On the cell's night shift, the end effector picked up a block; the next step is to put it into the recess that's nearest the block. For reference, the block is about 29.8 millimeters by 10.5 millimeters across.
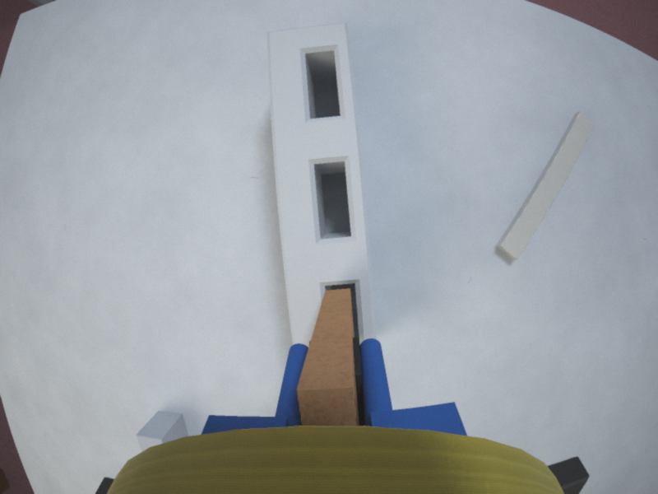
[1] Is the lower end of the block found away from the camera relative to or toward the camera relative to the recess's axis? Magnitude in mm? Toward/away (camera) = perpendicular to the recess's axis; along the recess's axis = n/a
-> 1 mm toward

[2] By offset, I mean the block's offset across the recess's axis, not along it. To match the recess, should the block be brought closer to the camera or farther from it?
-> Farther

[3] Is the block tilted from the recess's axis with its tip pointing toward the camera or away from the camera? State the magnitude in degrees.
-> 0°

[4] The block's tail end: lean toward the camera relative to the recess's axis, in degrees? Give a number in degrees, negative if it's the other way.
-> 0
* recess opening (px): (343, 321)
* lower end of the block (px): (340, 323)
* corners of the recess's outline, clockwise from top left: (324, 286), (355, 284), (360, 353), (331, 356)
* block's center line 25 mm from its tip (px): (339, 344)
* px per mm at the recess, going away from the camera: 2.1
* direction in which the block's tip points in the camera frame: [0.03, -0.10, 0.99]
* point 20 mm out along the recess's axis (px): (342, 336)
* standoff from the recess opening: 7 mm
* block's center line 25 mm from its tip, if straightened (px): (339, 344)
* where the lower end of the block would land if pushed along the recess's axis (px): (341, 318)
